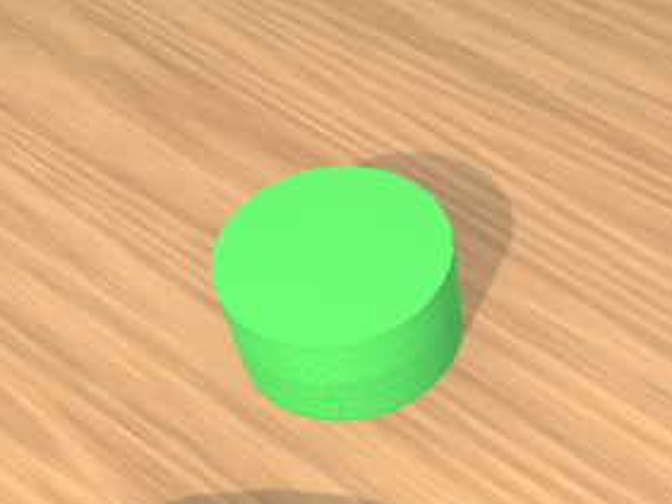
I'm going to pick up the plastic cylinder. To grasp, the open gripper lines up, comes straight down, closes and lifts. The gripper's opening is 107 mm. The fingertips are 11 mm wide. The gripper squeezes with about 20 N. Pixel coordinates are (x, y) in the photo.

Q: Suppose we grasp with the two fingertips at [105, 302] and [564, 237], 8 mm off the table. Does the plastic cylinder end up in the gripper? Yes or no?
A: Yes
